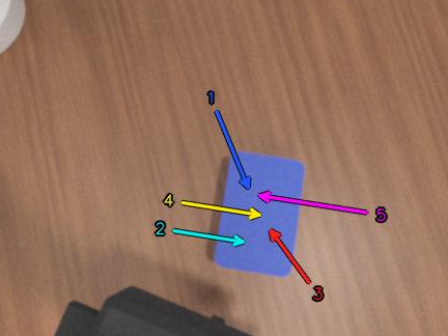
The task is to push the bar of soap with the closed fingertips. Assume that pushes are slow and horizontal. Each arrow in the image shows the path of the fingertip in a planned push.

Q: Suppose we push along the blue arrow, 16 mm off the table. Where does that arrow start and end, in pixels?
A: From [216, 111] to [247, 187]

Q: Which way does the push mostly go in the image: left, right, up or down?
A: down

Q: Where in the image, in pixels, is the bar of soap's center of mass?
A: [258, 214]

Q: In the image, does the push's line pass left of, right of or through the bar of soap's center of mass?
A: Through it

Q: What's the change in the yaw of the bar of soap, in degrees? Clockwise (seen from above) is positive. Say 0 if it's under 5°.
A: 0
